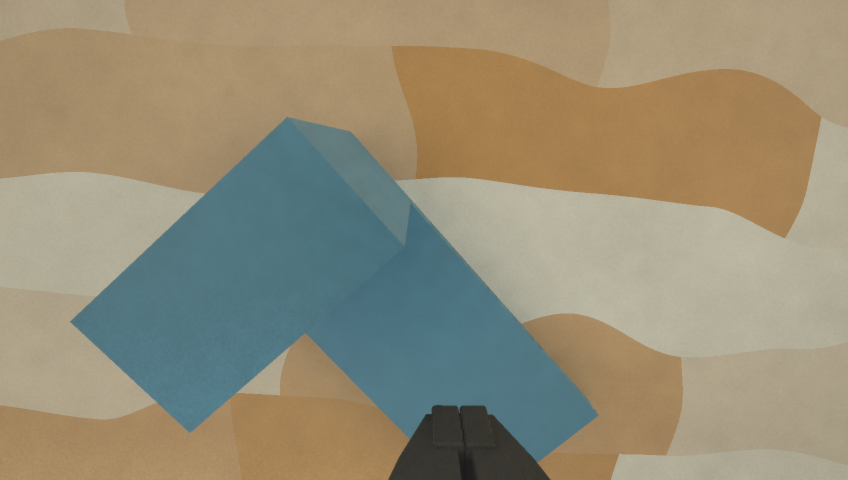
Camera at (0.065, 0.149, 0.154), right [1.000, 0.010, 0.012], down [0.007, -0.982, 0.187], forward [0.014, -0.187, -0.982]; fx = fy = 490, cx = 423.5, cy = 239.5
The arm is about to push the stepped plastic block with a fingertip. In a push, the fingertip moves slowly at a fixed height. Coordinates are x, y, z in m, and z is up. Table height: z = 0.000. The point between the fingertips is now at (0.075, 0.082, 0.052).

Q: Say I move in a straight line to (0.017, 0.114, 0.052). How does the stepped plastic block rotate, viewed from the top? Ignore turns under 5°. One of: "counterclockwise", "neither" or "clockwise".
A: clockwise

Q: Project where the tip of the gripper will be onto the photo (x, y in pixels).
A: (189, 310)

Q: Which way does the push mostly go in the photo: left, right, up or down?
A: left
